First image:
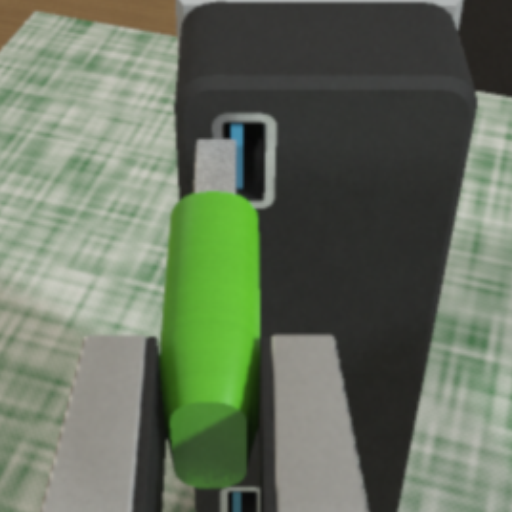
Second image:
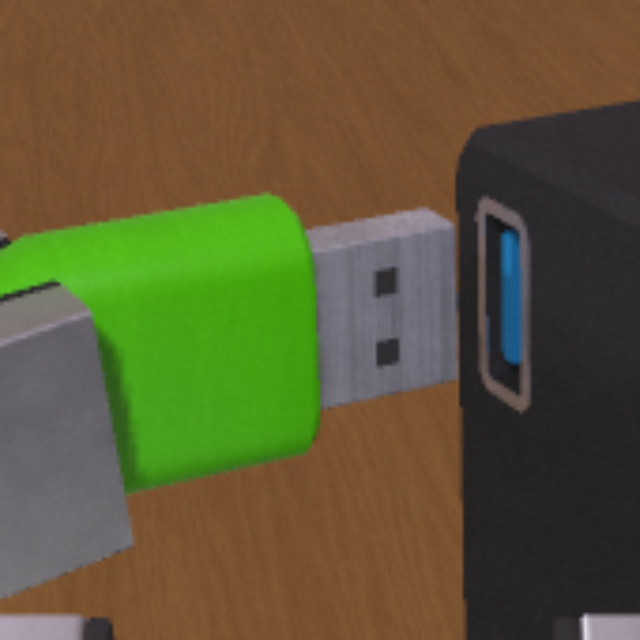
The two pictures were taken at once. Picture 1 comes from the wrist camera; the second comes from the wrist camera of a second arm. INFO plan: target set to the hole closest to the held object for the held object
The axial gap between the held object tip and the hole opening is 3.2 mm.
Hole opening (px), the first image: (244, 162)
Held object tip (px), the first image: (217, 177)
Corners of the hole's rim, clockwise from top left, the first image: (221, 121), (266, 121), (264, 201), (222, 201)
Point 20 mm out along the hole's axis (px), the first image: (244, 287)
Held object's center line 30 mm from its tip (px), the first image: (210, 388)
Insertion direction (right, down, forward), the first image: [0.00, -0.65, 0.76]
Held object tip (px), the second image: (443, 293)
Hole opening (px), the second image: (503, 304)
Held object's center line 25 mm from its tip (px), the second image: (116, 358)
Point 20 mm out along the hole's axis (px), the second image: (246, 356)
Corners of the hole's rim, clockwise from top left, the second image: (484, 210), (520, 230), (522, 398), (487, 375)
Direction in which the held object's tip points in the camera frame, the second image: [0.89, -0.16, 0.43]
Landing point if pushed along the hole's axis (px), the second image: (482, 286)
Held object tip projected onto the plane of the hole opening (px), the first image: (217, 160)
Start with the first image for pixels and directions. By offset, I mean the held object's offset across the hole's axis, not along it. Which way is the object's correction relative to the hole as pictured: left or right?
Right
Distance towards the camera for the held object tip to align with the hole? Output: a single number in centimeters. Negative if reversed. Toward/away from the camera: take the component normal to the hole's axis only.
0.0
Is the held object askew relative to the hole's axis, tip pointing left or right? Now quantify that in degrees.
0.0°
